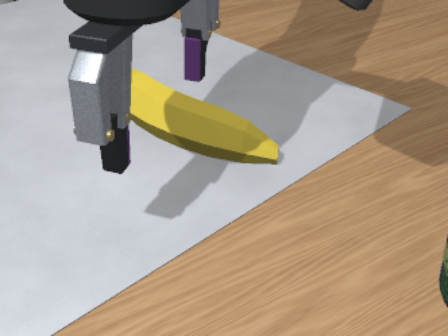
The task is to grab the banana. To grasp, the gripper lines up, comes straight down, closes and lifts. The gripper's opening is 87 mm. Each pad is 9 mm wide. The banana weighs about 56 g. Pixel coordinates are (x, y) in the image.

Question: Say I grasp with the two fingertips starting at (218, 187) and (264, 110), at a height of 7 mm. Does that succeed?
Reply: Yes.
